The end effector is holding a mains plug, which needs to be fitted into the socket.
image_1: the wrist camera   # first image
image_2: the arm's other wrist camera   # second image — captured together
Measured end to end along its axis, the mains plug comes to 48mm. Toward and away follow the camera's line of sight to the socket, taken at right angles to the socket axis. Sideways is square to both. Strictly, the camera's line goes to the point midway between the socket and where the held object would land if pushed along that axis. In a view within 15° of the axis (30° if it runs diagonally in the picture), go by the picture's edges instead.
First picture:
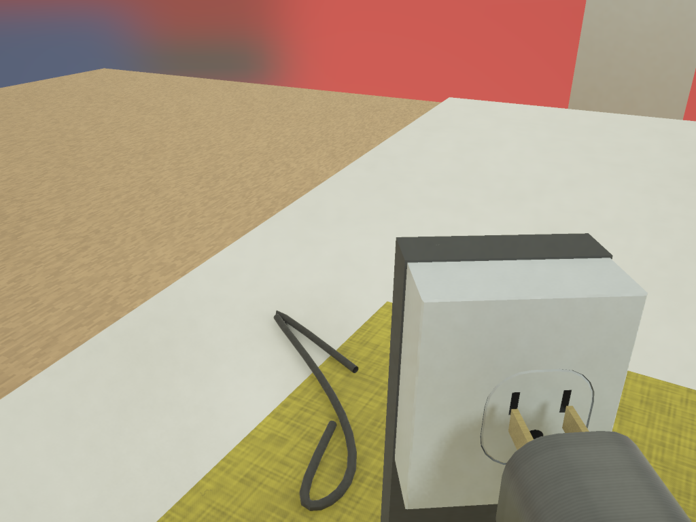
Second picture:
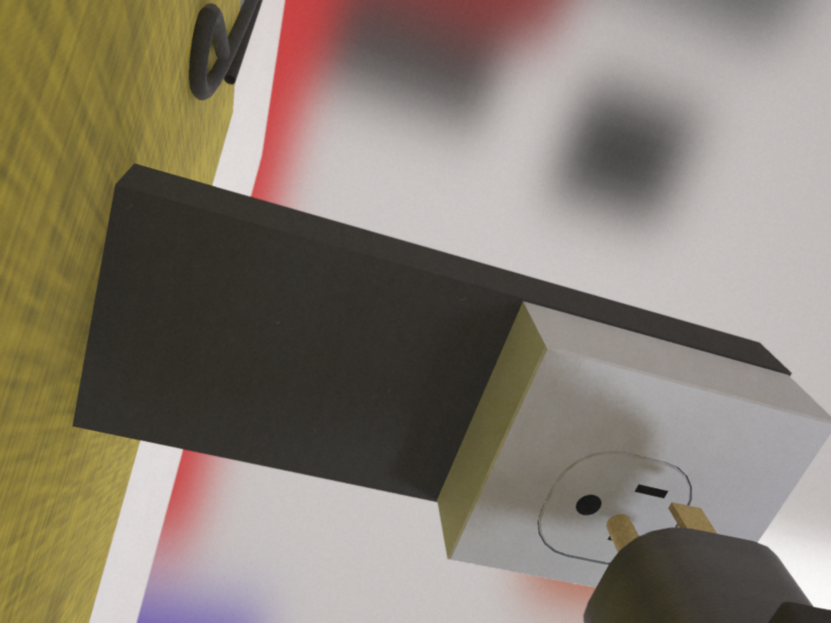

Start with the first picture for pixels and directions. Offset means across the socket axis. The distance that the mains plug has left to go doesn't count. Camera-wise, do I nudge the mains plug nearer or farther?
farther
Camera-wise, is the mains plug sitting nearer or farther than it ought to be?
nearer
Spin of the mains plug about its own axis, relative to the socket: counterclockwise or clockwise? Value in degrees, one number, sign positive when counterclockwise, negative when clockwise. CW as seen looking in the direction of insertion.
1
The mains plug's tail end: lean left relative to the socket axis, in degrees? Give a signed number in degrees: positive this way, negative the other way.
0
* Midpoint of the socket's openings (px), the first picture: [536, 419]
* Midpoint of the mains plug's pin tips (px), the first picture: [536, 435]
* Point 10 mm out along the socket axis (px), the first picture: [552, 448]
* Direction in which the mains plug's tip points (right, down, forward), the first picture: [-0.09, -0.43, 0.90]
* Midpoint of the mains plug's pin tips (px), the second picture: [645, 527]
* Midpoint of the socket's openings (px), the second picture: [614, 510]
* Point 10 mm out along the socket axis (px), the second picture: [632, 546]
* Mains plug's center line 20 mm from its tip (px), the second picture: [689, 611]
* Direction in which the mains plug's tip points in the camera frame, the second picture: [-0.09, -0.44, 0.89]
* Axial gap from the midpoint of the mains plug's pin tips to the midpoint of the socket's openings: 7.7 mm
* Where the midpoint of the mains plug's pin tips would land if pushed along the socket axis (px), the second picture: [631, 500]
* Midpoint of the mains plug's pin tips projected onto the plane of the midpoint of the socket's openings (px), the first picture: [525, 413]
